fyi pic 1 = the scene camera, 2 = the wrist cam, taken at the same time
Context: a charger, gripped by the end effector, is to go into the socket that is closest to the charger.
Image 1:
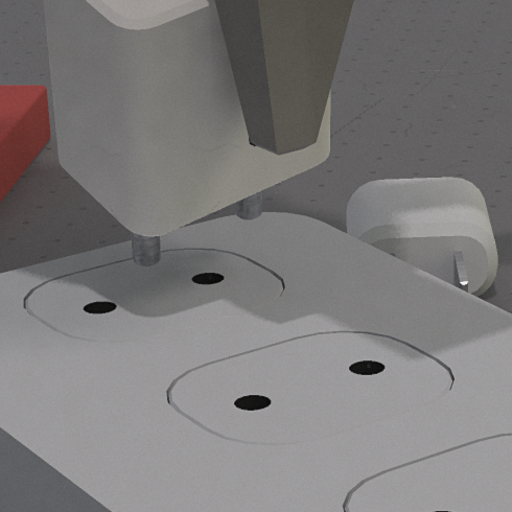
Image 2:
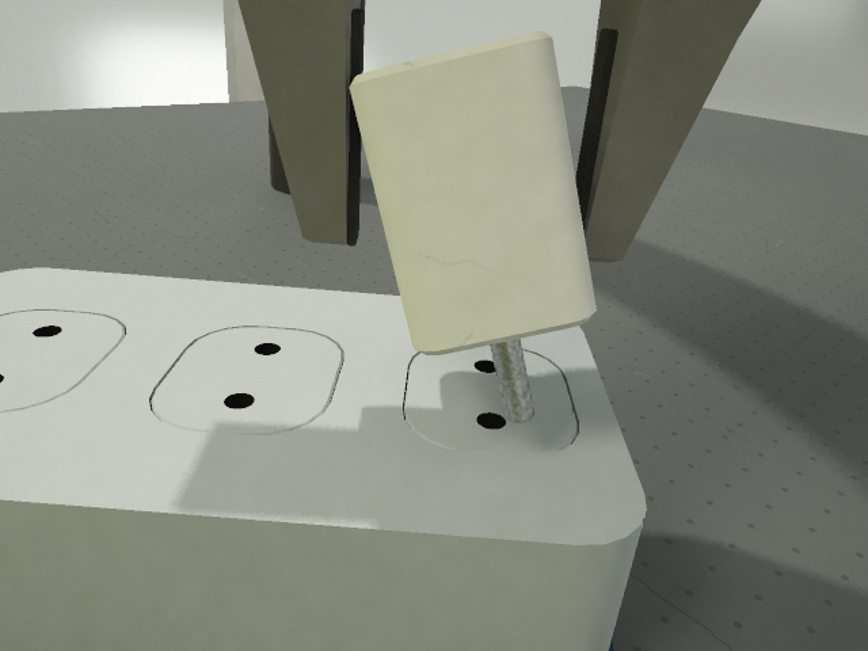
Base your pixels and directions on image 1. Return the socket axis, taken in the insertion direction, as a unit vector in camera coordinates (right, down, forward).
[0.03, 0.91, 0.41]

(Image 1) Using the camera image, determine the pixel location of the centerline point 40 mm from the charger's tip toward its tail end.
[188, 21]

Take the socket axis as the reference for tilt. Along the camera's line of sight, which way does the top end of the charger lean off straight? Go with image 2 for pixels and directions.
Away from the camera

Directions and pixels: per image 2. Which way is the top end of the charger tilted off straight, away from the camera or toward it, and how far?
Away from the camera, 7 degrees

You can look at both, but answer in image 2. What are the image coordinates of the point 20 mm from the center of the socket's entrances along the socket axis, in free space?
[501, 292]

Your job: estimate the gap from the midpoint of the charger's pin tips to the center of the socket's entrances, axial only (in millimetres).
5.9 mm

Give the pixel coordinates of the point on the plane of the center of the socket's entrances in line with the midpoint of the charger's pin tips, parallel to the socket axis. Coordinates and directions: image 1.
[200, 271]

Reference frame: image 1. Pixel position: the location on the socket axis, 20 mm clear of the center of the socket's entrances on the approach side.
[146, 168]

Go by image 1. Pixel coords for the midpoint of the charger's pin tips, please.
[198, 236]

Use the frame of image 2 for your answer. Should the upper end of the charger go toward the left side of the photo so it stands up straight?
No

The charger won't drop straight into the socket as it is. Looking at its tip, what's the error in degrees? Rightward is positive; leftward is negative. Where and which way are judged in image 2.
+18°

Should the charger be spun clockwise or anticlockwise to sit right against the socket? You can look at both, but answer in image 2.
clockwise

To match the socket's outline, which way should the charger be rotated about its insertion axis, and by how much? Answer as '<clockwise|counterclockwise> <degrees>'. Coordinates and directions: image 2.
clockwise 2

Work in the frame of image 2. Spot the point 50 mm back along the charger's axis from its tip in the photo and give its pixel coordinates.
[450, 84]

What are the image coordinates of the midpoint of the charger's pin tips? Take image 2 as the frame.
[514, 394]

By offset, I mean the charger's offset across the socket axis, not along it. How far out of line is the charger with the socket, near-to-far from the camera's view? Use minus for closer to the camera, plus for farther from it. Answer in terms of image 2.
-9.6 mm

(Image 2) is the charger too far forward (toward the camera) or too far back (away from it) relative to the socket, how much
too far forward, 9.6 mm

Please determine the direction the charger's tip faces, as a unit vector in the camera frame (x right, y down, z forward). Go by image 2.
[0.22, 0.94, 0.28]

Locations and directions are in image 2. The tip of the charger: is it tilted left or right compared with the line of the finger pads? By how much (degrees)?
Right, 17 degrees

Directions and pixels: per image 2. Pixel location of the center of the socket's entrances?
[488, 391]

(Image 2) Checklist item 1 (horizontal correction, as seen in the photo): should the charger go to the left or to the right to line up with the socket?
Left

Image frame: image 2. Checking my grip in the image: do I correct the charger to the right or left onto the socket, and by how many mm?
Left, 4.5 mm

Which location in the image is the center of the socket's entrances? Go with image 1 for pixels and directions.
[154, 292]

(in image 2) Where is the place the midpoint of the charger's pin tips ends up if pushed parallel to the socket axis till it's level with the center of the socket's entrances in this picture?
[510, 424]

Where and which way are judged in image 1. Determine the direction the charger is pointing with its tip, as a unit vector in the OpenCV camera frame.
[-0.01, 0.73, 0.69]

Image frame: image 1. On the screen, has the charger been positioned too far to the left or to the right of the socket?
It has been positioned too far to the right.
